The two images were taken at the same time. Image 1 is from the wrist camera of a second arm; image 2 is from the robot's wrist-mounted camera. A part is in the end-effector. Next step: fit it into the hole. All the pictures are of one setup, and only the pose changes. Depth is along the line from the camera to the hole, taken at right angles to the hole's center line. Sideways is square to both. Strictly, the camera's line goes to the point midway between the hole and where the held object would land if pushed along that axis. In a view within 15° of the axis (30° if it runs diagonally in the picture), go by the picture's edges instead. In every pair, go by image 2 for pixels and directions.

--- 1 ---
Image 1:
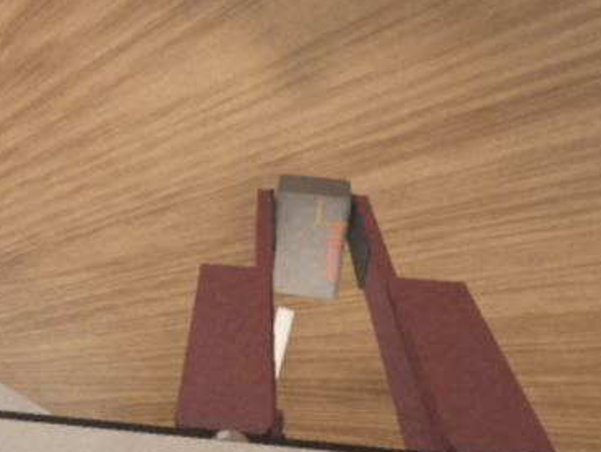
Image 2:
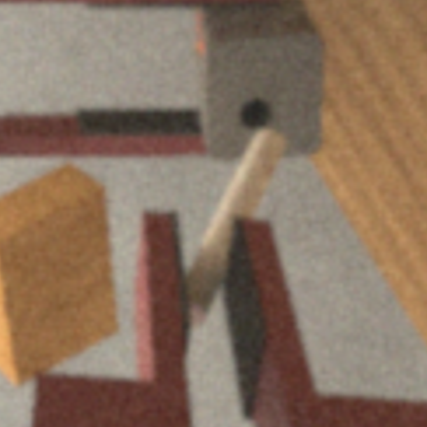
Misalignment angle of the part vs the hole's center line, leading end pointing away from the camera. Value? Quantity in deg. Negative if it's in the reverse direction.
-3
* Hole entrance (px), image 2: [256, 114]
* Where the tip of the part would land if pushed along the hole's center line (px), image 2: [264, 122]

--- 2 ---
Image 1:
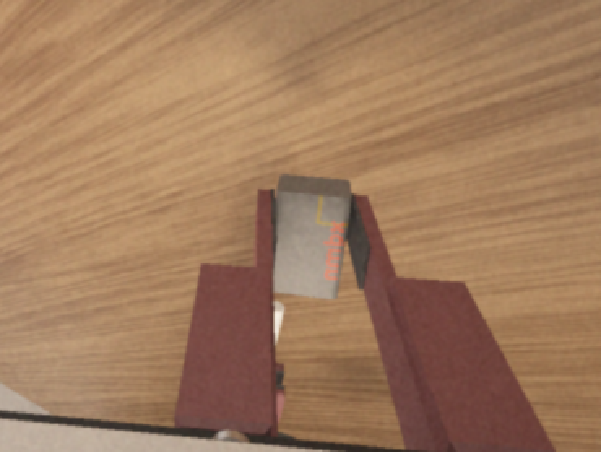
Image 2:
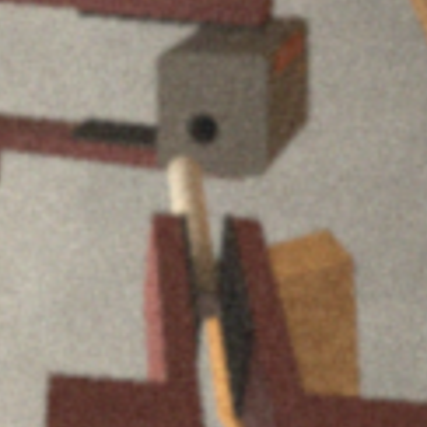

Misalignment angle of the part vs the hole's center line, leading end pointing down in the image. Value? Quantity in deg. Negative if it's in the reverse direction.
-3
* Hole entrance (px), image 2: [203, 129]
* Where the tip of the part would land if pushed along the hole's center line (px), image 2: [199, 156]

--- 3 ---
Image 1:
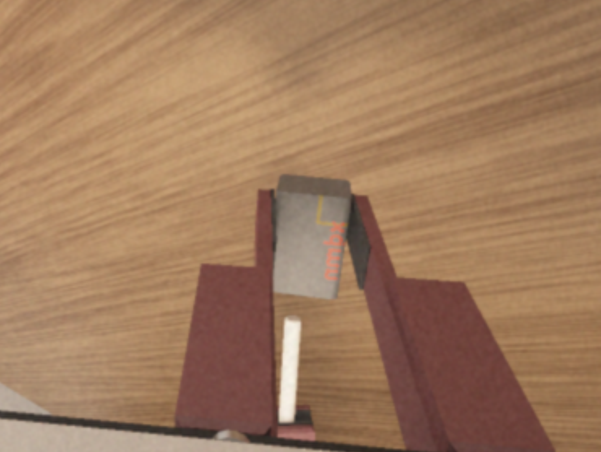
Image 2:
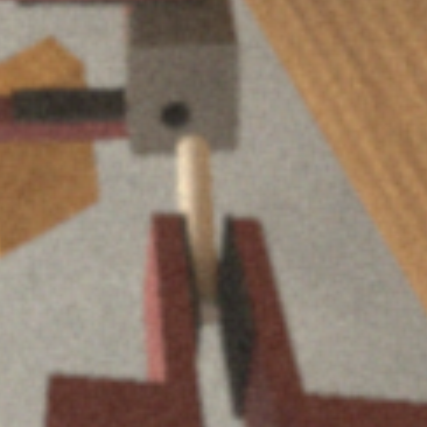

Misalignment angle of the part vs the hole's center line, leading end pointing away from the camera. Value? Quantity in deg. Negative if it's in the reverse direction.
+3
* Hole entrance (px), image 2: [175, 114]
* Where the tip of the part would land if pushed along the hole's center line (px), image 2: [190, 110]

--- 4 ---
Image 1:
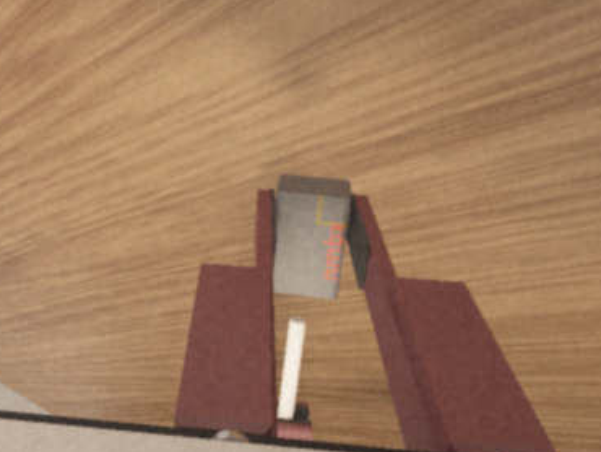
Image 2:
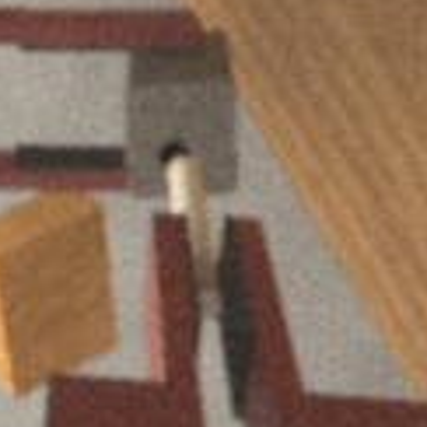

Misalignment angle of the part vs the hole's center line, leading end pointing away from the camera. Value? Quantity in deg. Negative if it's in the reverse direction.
0
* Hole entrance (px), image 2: [173, 155]
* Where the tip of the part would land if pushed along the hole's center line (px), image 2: [183, 142]

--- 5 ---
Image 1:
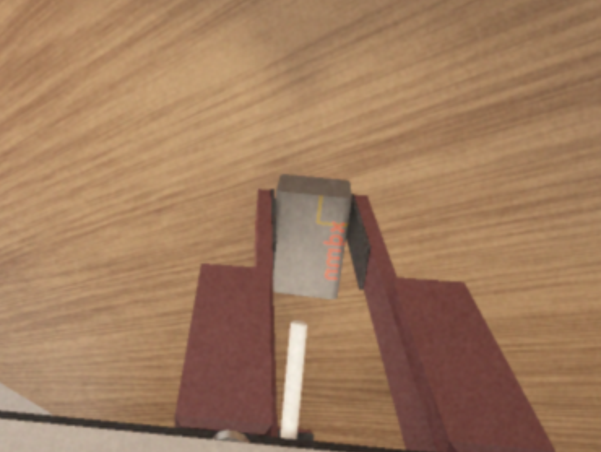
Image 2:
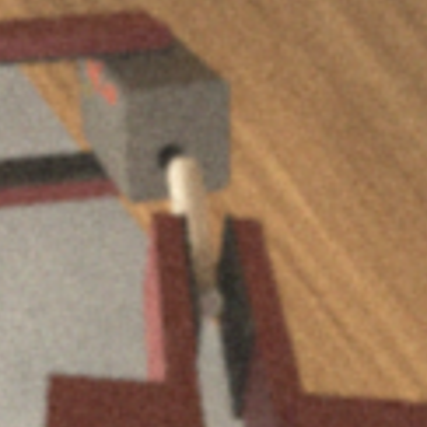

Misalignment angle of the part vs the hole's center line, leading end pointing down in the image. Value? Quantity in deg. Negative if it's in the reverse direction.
0
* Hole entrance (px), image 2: [171, 157]
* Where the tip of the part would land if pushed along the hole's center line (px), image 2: [162, 143]
